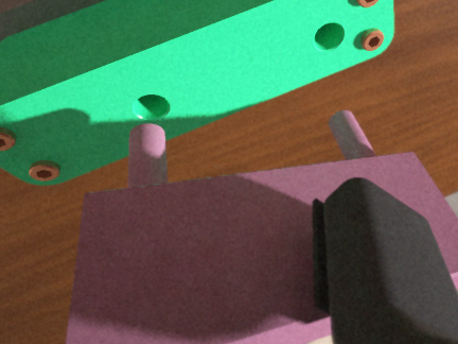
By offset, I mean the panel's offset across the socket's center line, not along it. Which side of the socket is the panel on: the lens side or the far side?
the far side

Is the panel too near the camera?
No

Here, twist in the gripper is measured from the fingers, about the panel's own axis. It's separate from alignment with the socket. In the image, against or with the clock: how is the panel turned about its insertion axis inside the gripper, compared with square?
against the clock

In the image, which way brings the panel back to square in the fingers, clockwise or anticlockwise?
clockwise

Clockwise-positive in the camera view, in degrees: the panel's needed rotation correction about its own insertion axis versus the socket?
-26°

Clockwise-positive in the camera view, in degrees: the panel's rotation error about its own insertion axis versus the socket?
26°

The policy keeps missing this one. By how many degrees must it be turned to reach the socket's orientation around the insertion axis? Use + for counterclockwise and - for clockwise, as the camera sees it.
26°
